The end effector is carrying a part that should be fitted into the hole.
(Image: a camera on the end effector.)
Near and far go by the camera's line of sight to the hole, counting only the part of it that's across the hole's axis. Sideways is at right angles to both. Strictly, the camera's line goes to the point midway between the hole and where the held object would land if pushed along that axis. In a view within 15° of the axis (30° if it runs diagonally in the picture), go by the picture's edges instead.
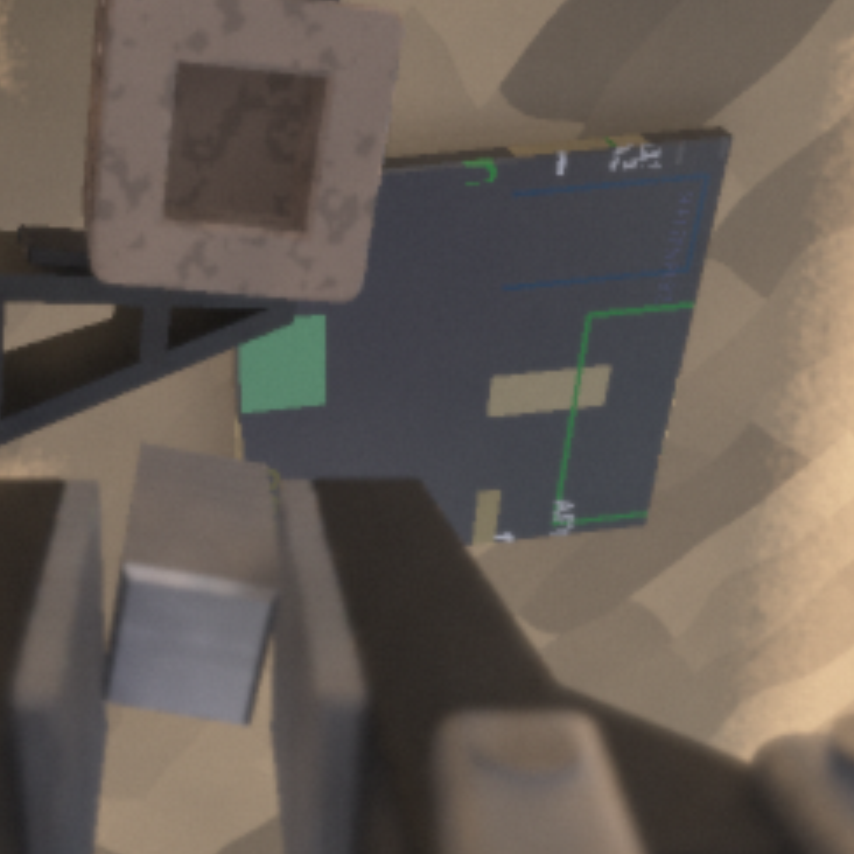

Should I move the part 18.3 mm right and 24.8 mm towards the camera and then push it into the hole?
No. Swing the part's back end 6 degrees right and 4 degrees away from the camera, pivoting on its tip. Roll it 4 degrees counterclockwise, as seen from its back end. Then make that move, and guide it straight in.
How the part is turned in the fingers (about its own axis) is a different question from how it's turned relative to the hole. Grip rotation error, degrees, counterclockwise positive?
-10°
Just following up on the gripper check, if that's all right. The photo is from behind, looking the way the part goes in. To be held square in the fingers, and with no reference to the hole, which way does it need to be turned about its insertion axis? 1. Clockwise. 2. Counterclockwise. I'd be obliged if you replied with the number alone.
2
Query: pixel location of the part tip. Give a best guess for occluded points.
(192, 508)
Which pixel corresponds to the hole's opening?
(244, 150)
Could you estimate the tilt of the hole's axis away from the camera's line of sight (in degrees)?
11
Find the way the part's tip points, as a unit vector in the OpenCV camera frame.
[0.02, -0.41, 0.91]
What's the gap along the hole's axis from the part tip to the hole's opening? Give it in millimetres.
Unclear when looking along the axis: about 0 to 11 mm. A side view would help.
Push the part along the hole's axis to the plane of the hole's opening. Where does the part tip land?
(185, 481)
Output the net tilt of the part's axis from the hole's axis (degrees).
7
